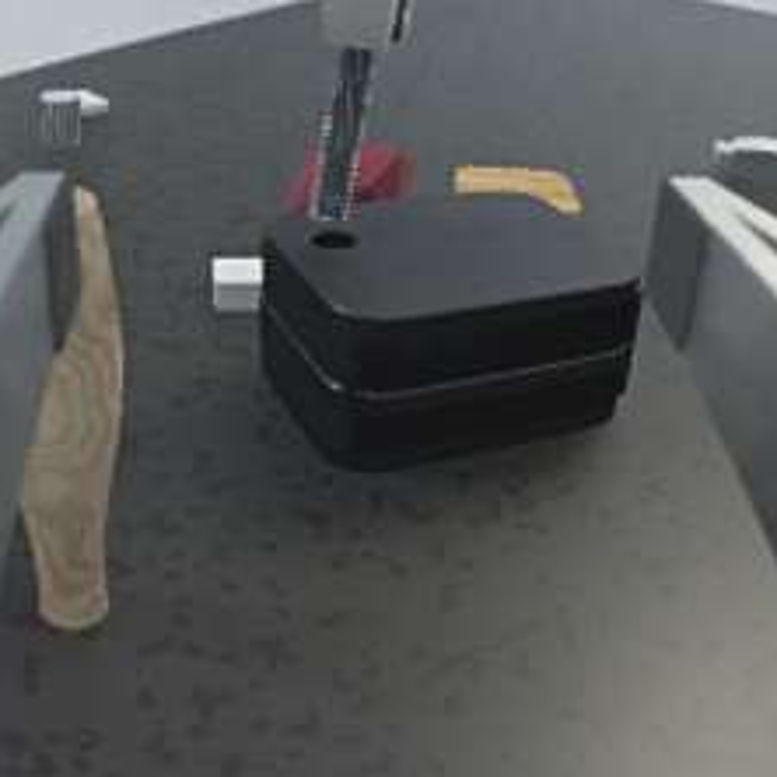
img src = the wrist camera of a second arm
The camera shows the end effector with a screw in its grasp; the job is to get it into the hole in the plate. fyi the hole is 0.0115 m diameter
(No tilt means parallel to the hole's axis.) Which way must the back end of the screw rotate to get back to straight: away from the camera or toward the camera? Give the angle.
Toward the camera, 13°
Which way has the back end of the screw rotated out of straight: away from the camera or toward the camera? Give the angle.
Away from the camera, 13°
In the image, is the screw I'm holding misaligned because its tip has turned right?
No
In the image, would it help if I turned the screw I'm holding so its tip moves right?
Yes
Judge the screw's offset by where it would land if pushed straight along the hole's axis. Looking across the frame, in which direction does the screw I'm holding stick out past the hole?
To the left.
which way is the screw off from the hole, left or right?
left
